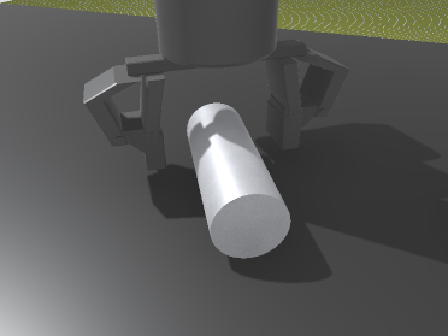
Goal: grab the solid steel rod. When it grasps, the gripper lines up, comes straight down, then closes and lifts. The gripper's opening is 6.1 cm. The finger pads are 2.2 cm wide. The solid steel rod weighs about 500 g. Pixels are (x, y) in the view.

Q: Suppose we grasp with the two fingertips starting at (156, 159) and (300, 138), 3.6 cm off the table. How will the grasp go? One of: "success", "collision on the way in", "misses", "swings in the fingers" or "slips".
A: misses
